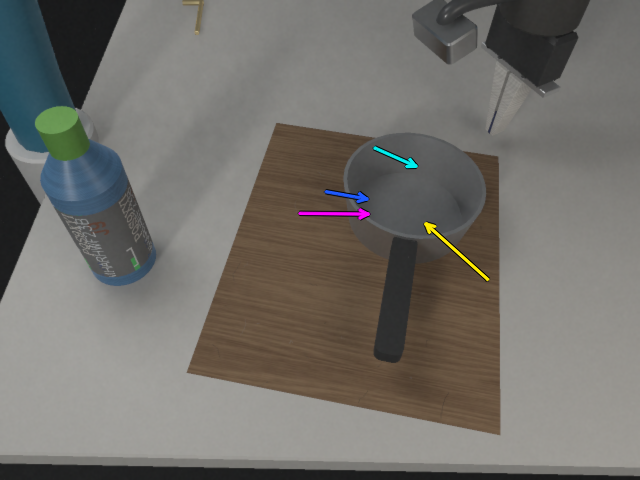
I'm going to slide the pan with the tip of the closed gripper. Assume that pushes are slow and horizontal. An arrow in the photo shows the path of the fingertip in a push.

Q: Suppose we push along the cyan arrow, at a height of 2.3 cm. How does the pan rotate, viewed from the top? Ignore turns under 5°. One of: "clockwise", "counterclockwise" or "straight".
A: clockwise
